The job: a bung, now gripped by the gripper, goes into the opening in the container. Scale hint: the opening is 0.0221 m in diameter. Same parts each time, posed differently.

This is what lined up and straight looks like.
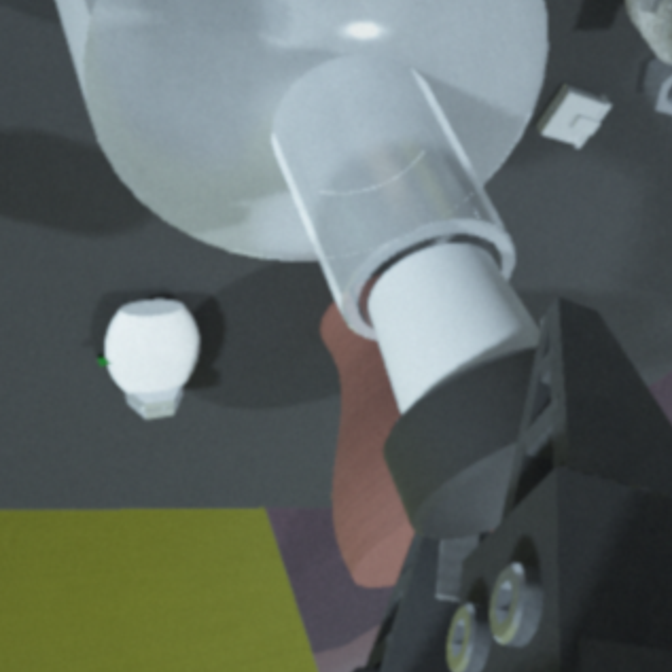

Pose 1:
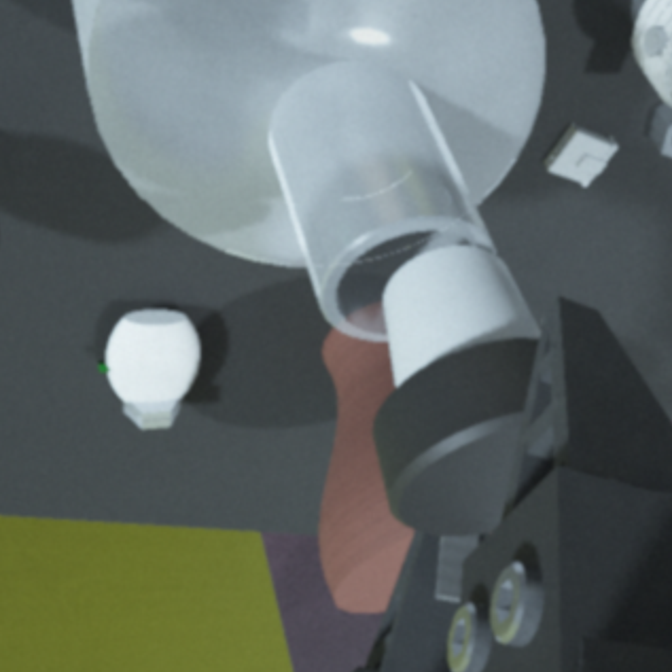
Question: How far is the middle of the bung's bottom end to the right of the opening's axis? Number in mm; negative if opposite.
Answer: 4

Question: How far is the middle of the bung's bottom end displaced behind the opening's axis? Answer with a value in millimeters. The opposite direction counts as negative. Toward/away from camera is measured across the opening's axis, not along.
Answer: 3

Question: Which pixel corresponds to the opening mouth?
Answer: (412, 286)

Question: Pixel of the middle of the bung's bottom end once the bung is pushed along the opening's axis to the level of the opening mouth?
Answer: (445, 286)

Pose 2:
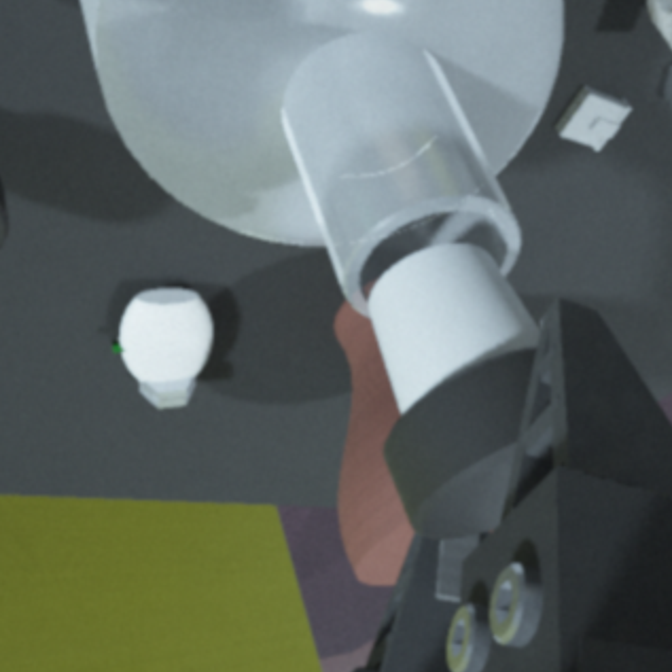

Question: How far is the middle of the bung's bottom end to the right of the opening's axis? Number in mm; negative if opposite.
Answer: -2

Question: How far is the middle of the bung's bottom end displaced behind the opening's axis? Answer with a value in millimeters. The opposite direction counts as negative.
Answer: 2

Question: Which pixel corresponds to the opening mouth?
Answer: (435, 267)

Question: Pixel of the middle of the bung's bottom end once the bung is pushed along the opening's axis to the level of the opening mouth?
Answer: (429, 280)

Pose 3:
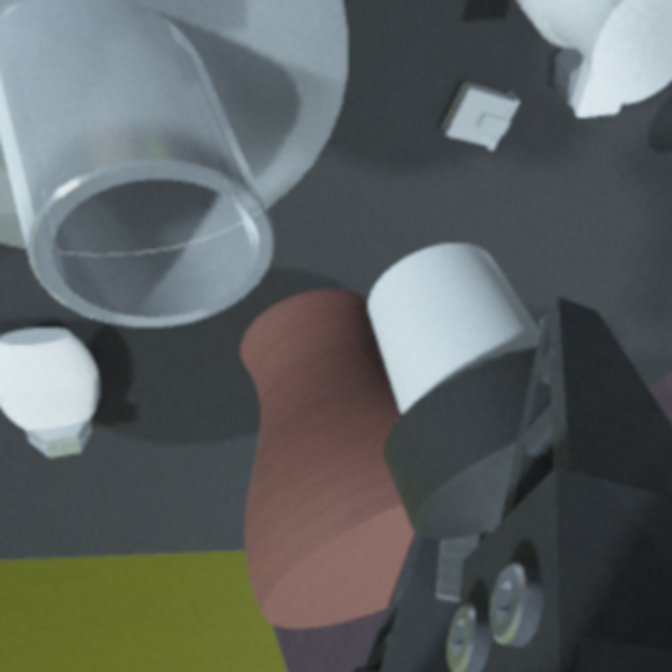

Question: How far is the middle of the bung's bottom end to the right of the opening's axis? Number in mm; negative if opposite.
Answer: 30

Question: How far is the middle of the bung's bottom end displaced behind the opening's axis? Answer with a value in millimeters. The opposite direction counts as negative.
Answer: 15

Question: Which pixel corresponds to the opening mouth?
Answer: (163, 254)

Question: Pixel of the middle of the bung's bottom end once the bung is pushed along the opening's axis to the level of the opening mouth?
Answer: (411, 249)

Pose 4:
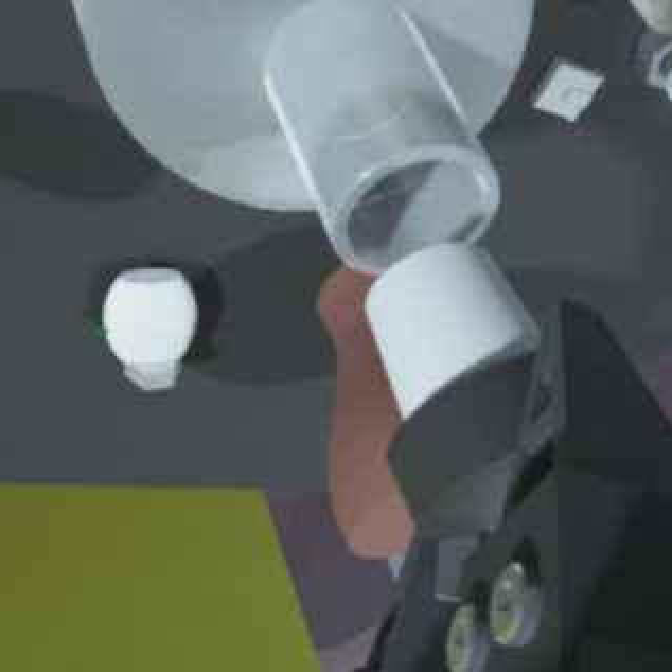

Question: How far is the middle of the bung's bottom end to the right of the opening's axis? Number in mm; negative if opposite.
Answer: -3

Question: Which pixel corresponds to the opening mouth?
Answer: (419, 218)

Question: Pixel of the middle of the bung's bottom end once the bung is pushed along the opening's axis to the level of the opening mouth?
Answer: (401, 226)

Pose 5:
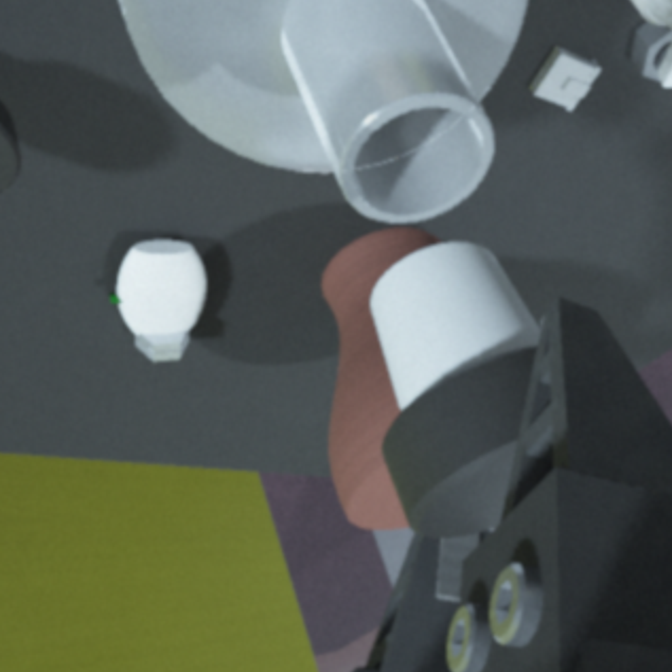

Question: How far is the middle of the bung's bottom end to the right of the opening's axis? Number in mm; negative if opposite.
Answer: -6

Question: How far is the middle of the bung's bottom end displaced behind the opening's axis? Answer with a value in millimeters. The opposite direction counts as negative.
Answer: -4

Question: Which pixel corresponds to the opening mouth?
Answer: (420, 165)

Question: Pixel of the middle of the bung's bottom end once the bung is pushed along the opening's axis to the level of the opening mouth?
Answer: (378, 162)

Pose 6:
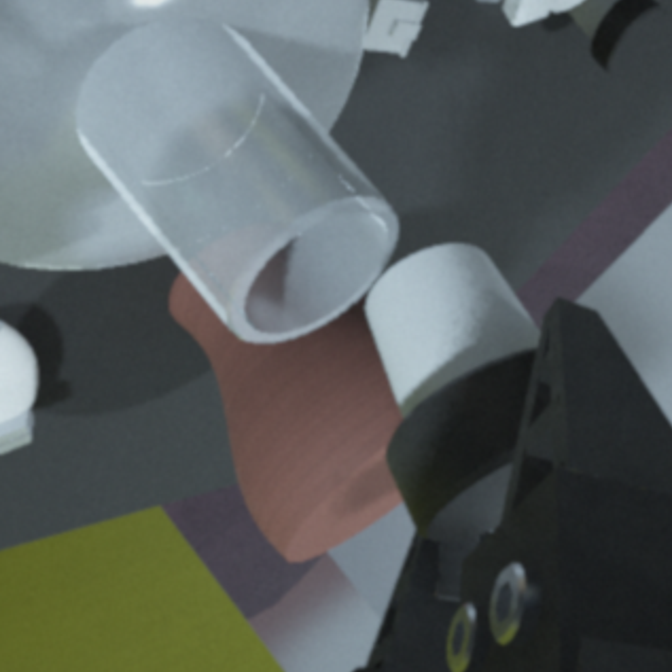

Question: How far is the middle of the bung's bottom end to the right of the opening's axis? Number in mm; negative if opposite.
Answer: 10

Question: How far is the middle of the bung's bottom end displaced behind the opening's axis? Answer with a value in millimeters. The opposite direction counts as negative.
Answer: 8

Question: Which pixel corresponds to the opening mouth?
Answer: (319, 276)

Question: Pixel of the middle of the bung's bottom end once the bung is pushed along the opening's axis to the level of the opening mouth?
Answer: (394, 249)

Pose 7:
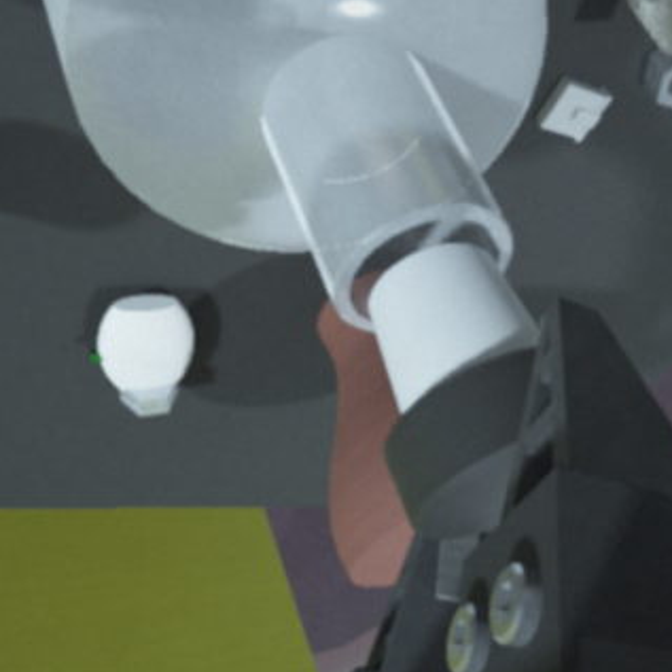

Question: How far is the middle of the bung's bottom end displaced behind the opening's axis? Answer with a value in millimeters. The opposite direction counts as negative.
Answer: 3

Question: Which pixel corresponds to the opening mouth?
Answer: (427, 276)

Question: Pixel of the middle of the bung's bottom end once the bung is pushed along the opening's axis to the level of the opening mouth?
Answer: (433, 289)
